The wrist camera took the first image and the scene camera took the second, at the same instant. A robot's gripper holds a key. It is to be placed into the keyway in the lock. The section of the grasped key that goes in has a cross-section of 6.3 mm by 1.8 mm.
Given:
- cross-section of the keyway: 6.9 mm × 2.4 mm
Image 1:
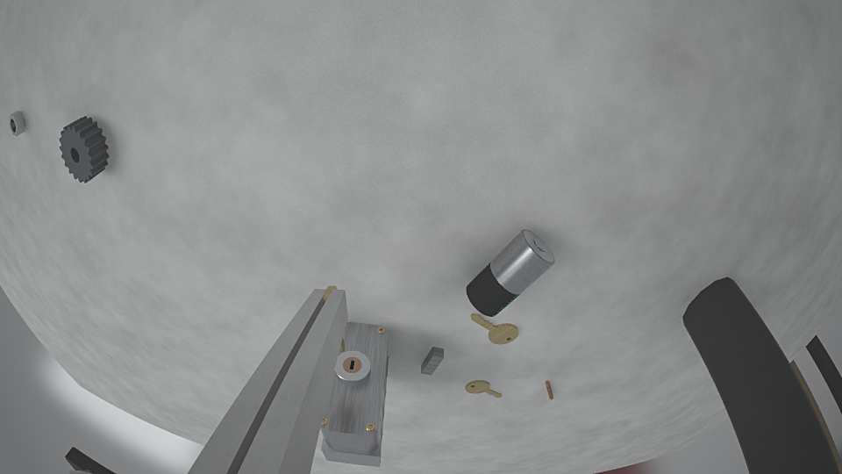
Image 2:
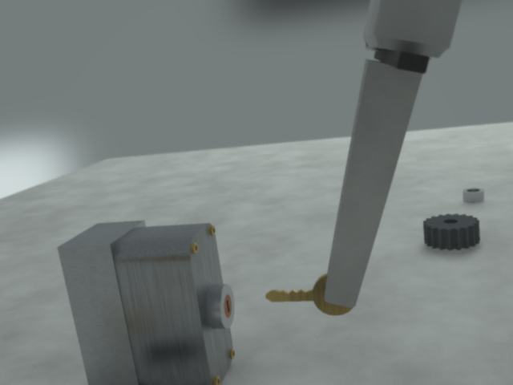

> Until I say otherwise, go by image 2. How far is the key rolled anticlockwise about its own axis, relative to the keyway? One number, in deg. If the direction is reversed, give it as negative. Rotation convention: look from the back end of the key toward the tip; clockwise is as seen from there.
1
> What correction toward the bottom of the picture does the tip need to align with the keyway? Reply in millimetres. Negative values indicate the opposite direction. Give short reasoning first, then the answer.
Tip at (266, 295), keyway at (227, 306)
Gap along the axis ≈ 20.5 mm
Pushed straight in, it lands at (229, 296)
Its miss has a component of 9.3 px toward the top of the picture
Scale that way ≈ 1.91 px/mm
Offset = 9.3 / 1.91 = 4.9 mm
=> 4.9
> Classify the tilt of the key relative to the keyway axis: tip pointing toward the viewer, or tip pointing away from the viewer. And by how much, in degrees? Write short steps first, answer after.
If it were straight, the key would be seen about 75° from end-on
It's seen about 81° from end-on
Its back end leans 81 - 75 = 6° away from the viewer, so its tip points toward the viewer
=> Toward, 6°
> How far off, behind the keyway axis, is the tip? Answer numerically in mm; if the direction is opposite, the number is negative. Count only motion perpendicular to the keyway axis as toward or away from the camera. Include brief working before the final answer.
Image 2: tip at (266, 295), keyway at (227, 306)
Image 1: tip at (342, 351), keyway at (352, 365)
Let g be the gap along the axis, d the offset away from image 2's camera, and s the offset downward in image 2
s ≈ -4.9 mm
In image 2 it looks 20.1 mm out along the axis: 0.95 g + 0.32 d = 20.1
In image 1 it looks -4.6 mm across the axis (right is positive): -0.79 d + 0.61 s = -4.6
Solving: g = 20.5 mm, d = 2.0 mm
=> 2.0
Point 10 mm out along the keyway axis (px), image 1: (351, 356)
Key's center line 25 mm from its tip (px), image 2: (313, 294)
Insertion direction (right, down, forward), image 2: [-0.96, 0.07, 0.27]
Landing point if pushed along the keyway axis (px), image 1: (345, 368)
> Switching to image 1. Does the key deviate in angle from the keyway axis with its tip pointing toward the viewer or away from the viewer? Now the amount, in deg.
Toward, 4°
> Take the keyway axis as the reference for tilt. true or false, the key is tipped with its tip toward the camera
true
